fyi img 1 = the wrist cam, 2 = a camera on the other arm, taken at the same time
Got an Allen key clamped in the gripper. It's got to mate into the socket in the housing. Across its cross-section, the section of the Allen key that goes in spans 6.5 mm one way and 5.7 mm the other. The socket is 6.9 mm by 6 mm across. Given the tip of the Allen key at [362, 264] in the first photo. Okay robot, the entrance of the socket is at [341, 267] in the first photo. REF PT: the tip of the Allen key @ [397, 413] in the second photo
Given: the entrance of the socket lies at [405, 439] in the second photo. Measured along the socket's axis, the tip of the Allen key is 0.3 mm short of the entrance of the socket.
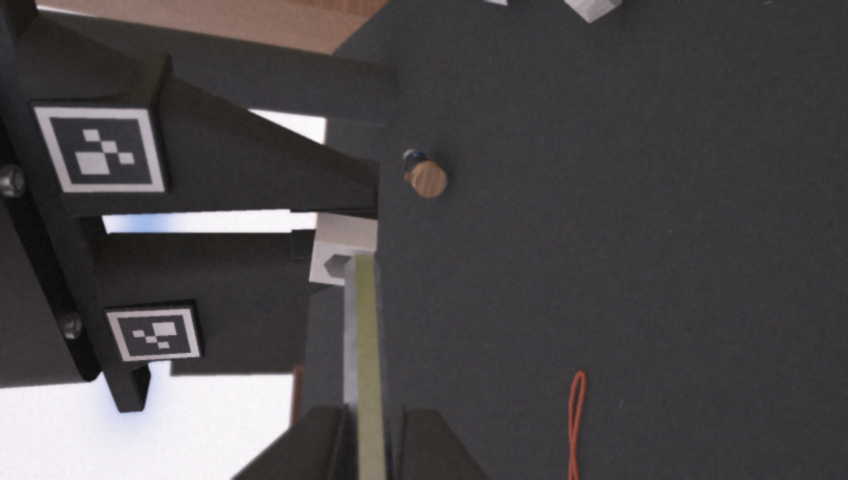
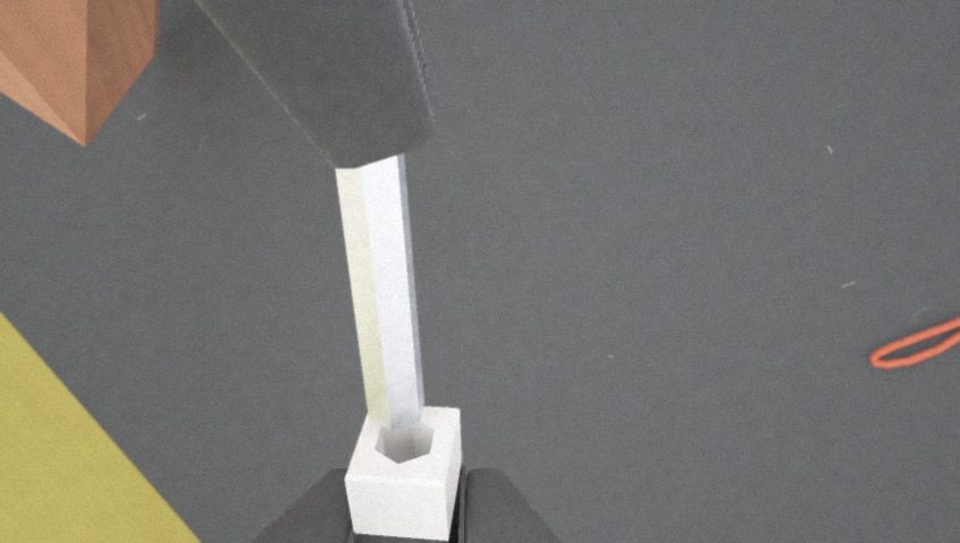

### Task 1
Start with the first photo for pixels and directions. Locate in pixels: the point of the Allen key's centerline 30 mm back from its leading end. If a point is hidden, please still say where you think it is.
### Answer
[366, 403]

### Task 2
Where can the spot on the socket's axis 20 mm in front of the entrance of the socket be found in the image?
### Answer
[332, 352]

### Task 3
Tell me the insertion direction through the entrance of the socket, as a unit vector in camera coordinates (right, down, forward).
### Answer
[-0.03, -0.64, 0.76]

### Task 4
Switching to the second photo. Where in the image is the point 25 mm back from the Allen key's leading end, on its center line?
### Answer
[375, 206]

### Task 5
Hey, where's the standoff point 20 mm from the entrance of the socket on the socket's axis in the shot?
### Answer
[388, 283]

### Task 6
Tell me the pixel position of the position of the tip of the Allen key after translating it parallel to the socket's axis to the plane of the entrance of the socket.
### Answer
[397, 415]

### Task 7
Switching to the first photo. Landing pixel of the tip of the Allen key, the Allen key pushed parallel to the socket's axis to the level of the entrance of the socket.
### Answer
[362, 263]

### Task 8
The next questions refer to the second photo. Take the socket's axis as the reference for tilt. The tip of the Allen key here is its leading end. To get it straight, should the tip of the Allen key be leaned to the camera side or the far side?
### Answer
Lean it 4° to the far side.

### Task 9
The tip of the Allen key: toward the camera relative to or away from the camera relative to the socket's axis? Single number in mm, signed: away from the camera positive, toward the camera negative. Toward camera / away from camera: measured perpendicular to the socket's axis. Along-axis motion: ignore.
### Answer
4

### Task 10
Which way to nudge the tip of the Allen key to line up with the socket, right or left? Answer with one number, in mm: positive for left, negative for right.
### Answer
-1

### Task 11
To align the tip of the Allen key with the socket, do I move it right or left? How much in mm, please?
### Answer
right, 1 mm

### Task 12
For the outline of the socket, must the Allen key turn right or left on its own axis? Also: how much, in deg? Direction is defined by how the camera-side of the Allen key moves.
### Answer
left, 1°

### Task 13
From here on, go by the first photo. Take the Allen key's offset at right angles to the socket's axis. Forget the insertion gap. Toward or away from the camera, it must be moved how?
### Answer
Away from the camera

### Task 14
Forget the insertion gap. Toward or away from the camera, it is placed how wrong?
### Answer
Too much toward the camera
